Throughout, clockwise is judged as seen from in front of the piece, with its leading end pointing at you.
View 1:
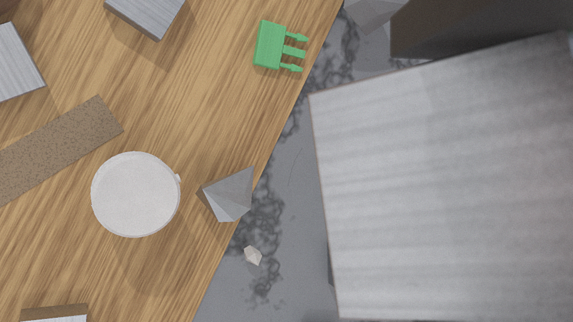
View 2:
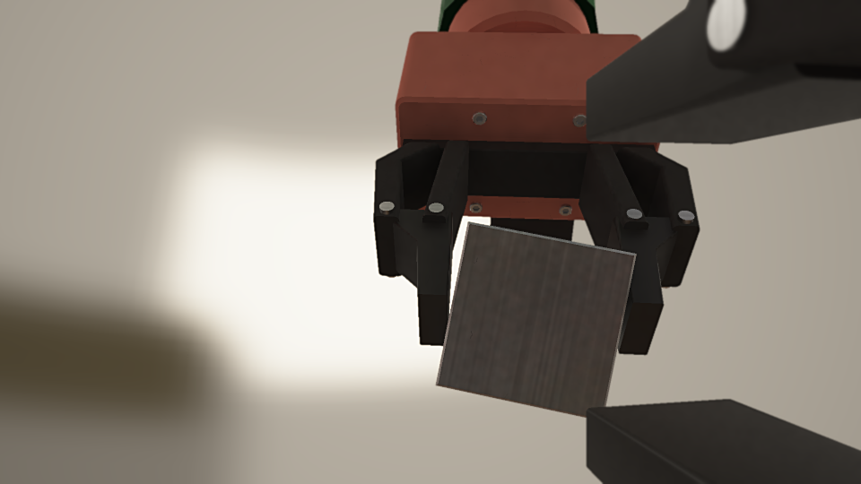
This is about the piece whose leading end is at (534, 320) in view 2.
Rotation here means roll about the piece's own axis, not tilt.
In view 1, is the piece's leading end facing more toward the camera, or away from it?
Away
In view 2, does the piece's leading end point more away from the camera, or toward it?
Toward
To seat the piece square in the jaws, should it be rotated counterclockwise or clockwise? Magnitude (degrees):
9 deg counterclockwise
